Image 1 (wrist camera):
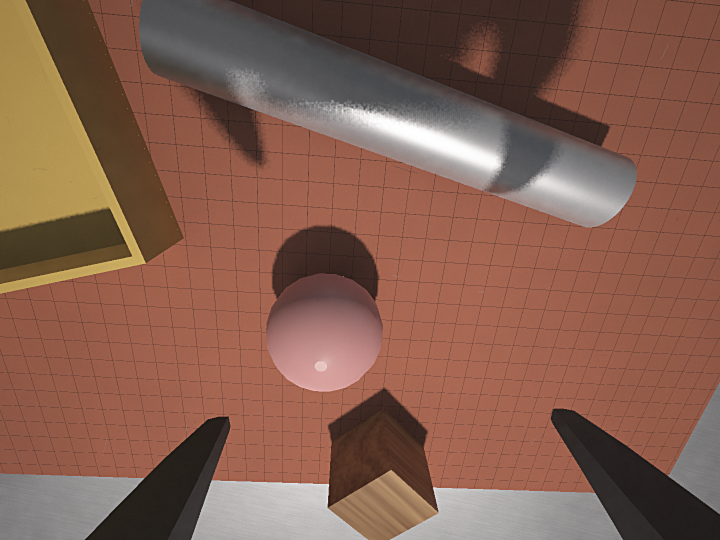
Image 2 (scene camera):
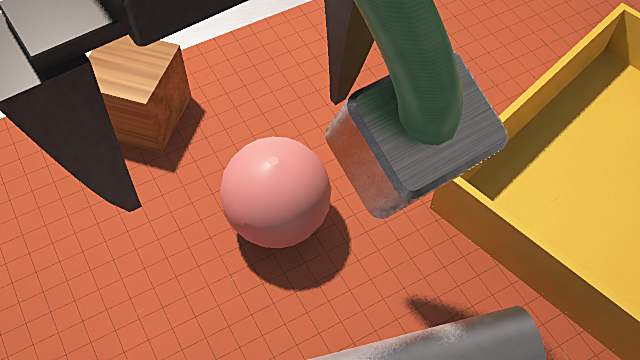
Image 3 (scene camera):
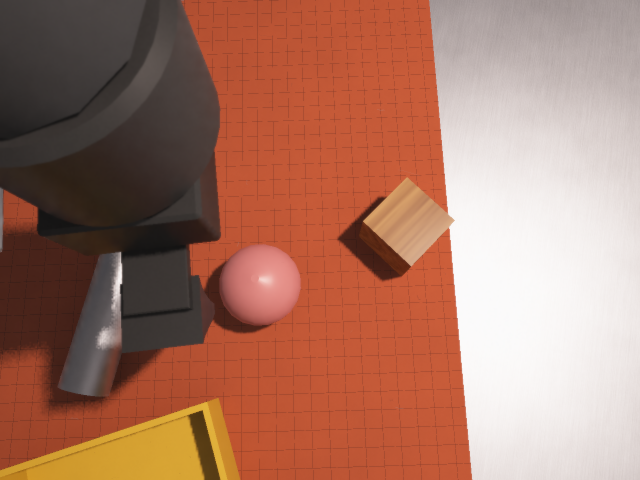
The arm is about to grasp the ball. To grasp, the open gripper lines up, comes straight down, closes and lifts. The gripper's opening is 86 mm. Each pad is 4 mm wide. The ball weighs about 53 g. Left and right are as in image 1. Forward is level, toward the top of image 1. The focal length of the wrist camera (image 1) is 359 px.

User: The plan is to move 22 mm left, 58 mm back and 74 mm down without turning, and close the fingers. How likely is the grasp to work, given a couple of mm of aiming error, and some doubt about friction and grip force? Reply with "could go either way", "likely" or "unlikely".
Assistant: unlikely

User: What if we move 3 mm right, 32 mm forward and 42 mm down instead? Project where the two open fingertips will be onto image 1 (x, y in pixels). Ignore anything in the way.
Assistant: (263, 255) and (514, 251)

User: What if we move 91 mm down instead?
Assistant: (286, 283) and (457, 280)

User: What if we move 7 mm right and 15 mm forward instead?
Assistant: (250, 373) and (590, 366)

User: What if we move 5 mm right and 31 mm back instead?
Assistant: (261, 502) and (548, 494)

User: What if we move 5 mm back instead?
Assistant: (232, 435) and (548, 428)

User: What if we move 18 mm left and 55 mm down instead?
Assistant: (226, 319) and (438, 315)

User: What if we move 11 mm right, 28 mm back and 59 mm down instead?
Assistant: (303, 368) and (494, 364)

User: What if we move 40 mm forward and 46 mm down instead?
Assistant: (256, 229) and (504, 226)
